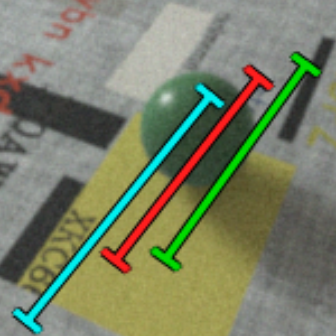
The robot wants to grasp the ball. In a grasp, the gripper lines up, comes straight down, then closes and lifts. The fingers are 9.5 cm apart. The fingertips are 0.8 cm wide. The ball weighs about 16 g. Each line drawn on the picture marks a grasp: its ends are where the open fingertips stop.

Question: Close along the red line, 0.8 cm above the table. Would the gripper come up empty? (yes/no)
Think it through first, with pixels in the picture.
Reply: Open fingertips: [115, 260] and [258, 77]
Way in: clear.
The fingers overlap it by 2.9 cm from their tips.
Width at the pads: 3.7 cm
Once gripped, the pads press on it head-on.
Weight: about 16 g
Center of mass: [197, 129], 0.2 cm horizontally from the middle of where it's gripped
The pads can hold that.
Answer: no
